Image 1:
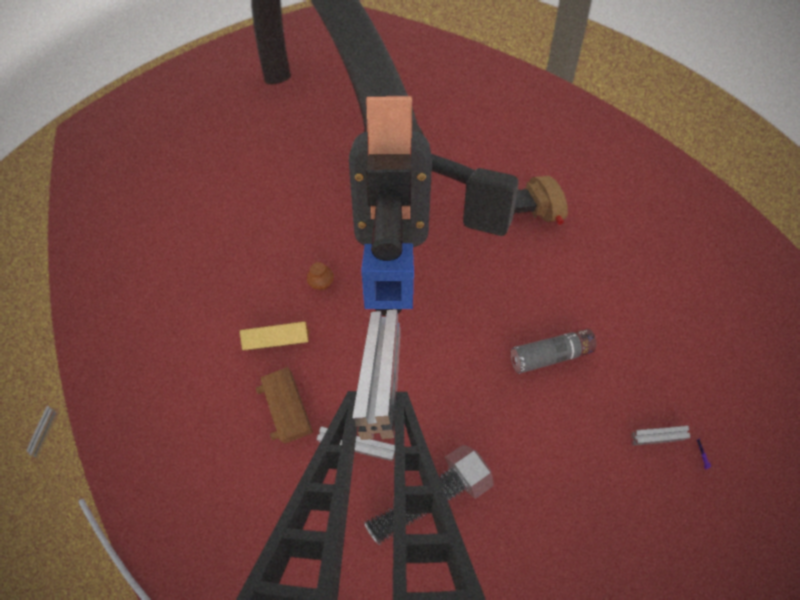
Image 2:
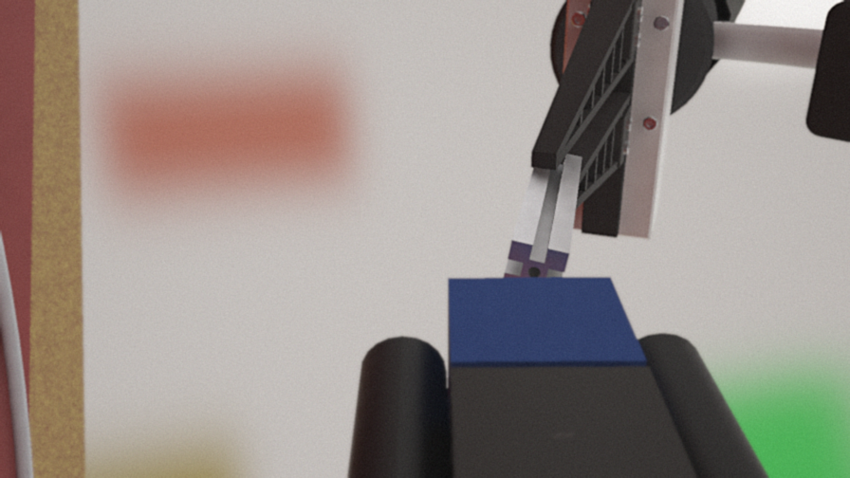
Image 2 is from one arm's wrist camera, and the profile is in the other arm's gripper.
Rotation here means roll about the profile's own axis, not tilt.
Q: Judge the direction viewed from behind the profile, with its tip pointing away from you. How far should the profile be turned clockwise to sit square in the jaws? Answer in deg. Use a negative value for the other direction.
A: 9.5
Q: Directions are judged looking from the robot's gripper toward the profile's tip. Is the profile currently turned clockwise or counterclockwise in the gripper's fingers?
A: Counterclockwise
